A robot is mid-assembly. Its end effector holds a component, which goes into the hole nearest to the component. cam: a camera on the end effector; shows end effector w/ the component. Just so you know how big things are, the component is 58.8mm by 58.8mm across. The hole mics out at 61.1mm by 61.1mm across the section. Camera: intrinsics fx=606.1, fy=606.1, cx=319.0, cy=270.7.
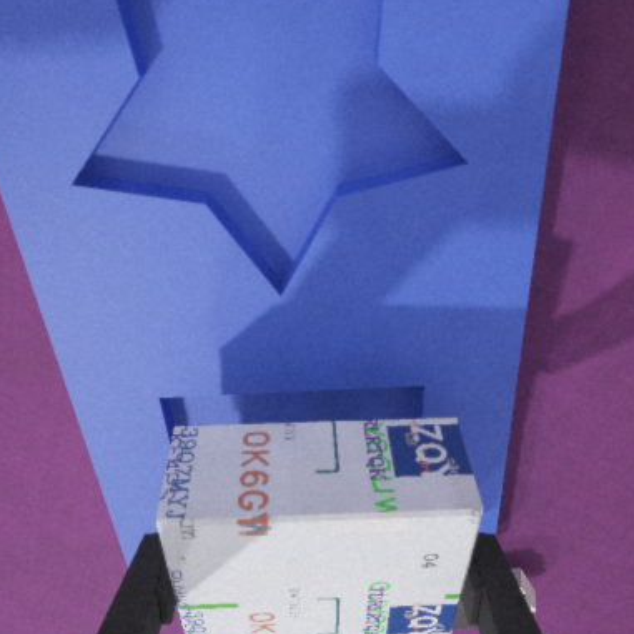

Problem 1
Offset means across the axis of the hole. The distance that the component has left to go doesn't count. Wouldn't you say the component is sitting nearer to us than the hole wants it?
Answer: Yes

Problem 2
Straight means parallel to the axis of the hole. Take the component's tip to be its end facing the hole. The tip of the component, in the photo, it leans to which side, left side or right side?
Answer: left

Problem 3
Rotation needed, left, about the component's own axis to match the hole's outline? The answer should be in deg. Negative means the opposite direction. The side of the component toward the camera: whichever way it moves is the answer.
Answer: 3.2

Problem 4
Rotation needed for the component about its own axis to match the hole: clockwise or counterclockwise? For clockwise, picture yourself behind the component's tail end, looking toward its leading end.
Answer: counterclockwise

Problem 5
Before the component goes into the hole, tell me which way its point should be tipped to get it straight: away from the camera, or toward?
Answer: Away

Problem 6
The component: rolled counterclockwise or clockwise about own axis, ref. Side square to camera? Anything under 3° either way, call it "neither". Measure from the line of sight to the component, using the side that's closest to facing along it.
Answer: neither
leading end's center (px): (316, 504)
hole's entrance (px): (300, 483)
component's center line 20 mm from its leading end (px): (320, 588)
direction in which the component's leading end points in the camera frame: [-0.04, -0.57, 0.82]
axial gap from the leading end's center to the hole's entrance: 10.0 mm
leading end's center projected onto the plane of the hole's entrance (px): (316, 471)
